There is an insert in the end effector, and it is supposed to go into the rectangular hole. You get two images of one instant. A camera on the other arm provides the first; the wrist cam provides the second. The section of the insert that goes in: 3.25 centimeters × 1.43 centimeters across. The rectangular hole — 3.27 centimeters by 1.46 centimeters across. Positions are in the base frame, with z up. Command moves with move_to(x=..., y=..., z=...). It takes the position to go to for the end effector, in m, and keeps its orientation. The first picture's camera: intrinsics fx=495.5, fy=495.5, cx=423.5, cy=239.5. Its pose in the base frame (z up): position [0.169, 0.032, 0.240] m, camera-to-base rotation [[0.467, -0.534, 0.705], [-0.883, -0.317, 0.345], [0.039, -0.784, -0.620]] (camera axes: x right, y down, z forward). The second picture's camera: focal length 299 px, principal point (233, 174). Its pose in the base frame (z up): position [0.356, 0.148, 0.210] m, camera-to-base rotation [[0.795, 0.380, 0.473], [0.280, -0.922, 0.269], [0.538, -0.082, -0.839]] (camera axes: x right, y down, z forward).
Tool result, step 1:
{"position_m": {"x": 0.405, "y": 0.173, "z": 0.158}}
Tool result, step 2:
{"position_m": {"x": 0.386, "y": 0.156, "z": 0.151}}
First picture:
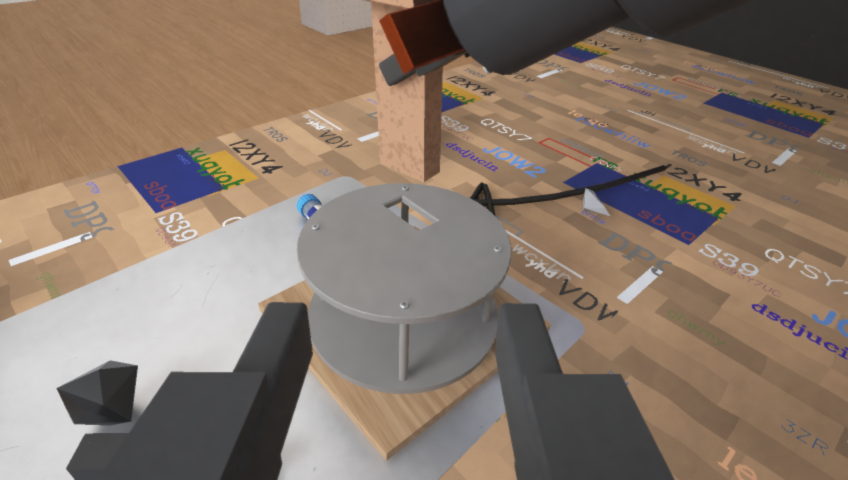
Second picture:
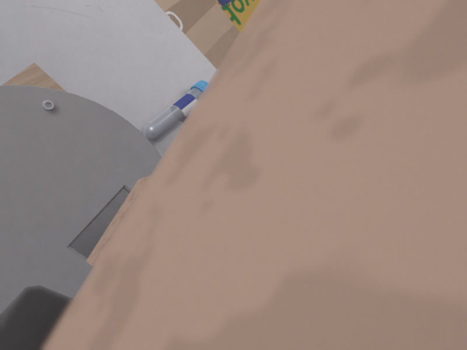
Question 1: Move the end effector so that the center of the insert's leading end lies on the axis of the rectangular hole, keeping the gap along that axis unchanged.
move_to(x=0.386, y=0.155, z=0.151)
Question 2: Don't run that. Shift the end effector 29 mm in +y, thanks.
move_to(x=0.386, y=0.185, z=0.151)
